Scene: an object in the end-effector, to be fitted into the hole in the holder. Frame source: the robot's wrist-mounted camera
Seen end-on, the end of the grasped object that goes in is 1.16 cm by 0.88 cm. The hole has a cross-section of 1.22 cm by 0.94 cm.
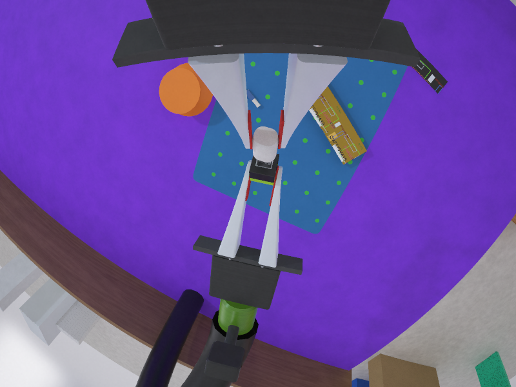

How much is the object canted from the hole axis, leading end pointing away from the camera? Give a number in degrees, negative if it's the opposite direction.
2
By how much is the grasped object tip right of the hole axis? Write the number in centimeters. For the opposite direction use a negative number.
0.0
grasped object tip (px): (264, 159)
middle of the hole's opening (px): (264, 162)
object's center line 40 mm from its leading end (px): (265, 138)
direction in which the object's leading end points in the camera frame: [0.00, 0.22, 0.98]
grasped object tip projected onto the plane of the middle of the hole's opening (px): (264, 162)
